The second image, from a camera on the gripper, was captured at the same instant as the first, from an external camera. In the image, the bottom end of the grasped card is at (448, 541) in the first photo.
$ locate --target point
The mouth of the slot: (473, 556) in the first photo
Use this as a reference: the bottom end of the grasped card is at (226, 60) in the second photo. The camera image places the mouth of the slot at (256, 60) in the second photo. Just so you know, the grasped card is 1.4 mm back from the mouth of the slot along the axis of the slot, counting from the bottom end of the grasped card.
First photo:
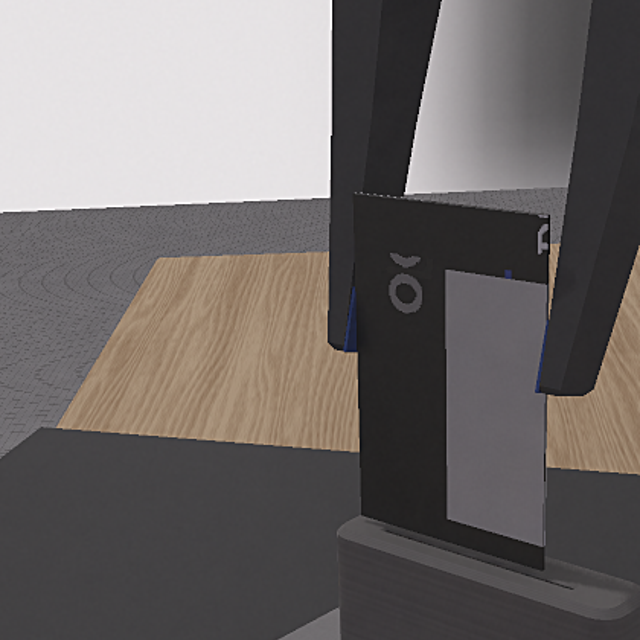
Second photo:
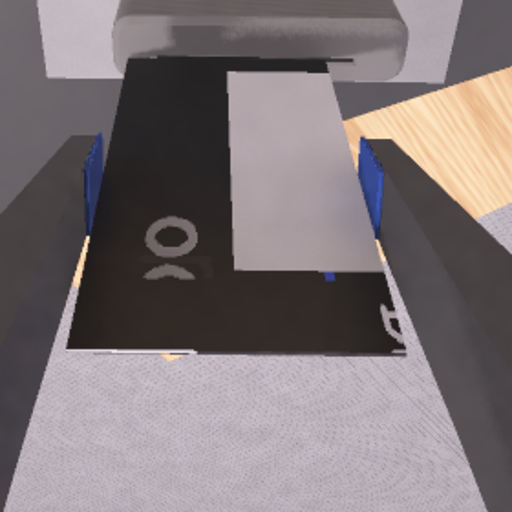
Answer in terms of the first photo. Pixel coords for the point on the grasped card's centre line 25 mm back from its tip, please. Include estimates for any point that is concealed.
(447, 448)
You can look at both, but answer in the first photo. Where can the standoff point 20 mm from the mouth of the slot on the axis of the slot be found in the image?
(473, 481)
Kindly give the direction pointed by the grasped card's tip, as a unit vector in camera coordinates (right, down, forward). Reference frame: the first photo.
[0.09, 0.94, 0.32]
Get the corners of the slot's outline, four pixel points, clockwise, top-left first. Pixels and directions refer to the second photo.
(160, 57), (351, 59), (350, 63), (160, 61)
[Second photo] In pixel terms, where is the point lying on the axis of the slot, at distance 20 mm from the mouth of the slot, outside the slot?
(260, 103)
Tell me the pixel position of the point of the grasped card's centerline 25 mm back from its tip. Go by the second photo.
(228, 116)
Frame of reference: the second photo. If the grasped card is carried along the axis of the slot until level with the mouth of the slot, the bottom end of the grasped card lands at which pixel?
(226, 57)
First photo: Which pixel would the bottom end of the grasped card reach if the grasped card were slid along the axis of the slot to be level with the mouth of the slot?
(448, 547)
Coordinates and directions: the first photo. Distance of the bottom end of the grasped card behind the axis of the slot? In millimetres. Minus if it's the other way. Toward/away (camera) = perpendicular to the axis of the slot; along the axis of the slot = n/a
5.5
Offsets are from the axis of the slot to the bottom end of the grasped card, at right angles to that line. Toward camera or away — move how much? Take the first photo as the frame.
5.5 mm toward the camera.
